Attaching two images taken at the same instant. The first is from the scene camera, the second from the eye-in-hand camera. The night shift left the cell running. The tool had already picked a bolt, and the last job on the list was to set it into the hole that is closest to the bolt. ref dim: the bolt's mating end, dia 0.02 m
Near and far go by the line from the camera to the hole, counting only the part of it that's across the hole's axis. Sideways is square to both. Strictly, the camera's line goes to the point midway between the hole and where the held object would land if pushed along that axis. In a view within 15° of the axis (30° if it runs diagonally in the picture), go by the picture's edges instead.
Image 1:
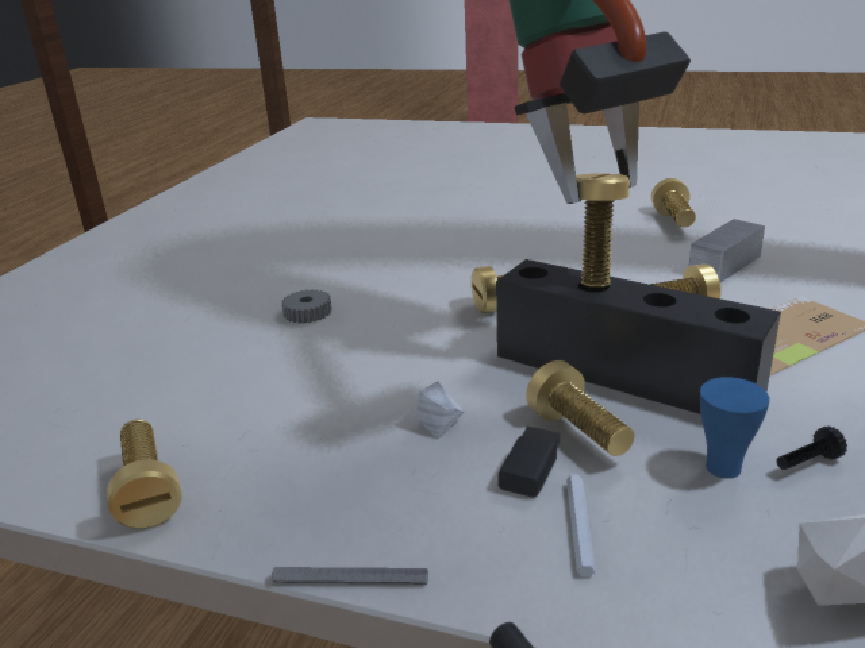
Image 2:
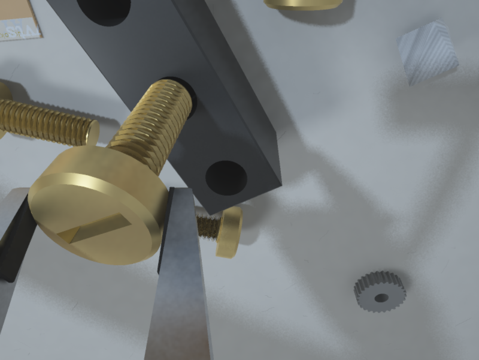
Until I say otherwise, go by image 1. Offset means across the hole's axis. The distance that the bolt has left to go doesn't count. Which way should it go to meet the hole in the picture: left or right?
Left
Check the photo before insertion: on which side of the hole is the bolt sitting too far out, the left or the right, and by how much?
The right, 1.3 mm
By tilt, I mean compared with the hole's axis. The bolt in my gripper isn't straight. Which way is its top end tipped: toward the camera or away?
Away from the camera.
